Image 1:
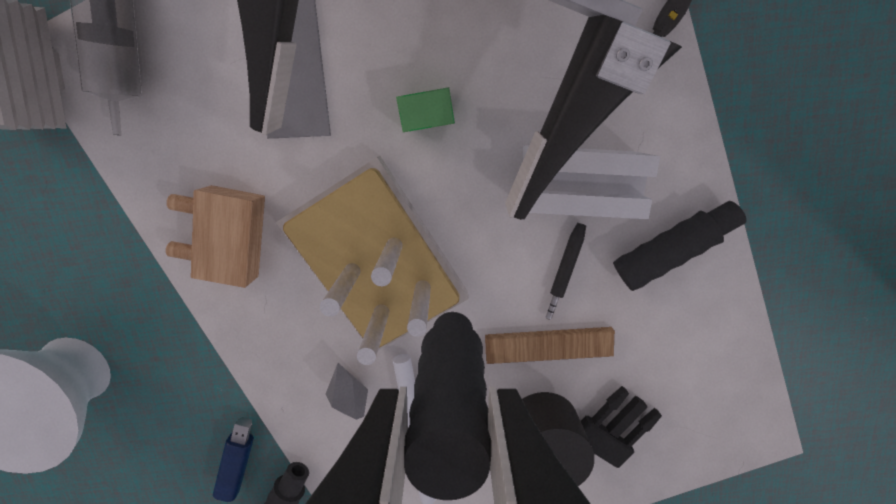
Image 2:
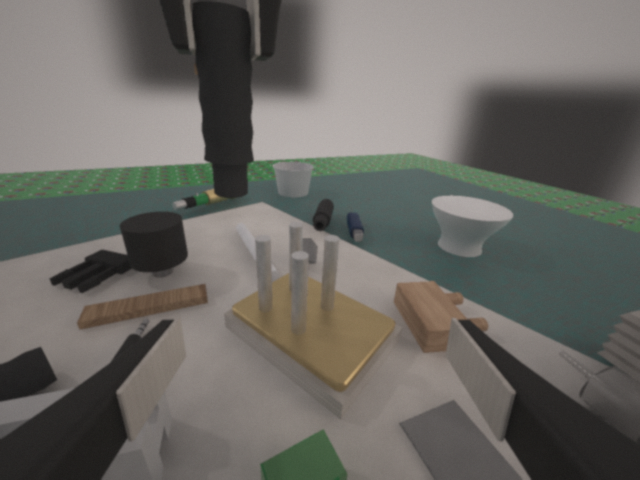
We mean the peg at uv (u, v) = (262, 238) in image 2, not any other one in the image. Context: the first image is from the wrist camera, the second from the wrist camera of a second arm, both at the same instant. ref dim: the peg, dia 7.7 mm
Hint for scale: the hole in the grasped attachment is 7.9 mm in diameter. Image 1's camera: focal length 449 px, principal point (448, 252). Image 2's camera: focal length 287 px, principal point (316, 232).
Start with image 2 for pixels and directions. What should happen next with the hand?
Shift the grasped attachment 12.4 mm right and 14.6 mm farther from the camera. Then guide it straight on.

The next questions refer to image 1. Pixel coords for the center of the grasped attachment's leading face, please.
(452, 329)

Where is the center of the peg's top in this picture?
(416, 327)

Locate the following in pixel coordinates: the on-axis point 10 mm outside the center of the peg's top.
(415, 339)

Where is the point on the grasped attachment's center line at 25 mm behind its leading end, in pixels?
(451, 370)

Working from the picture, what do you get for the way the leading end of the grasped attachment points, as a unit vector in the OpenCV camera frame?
[0.03, -0.28, 0.96]

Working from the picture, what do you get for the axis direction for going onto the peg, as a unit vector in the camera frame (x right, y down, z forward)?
[0.00, -0.29, 0.96]

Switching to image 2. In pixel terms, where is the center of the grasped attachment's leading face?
(231, 193)

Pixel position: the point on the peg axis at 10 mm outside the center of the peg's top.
(262, 219)

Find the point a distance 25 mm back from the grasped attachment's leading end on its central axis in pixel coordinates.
(227, 127)

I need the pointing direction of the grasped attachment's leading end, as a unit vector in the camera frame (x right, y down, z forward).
[-0.07, 0.90, 0.42]

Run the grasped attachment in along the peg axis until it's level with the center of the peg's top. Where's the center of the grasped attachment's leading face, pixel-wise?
(236, 254)

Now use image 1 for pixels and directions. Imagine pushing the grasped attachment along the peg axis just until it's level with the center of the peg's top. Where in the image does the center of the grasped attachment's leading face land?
(452, 296)

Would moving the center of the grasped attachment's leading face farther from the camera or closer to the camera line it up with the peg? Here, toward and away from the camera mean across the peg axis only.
farther

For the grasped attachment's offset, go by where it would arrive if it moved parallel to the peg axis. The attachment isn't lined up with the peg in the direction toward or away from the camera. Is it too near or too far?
Too near
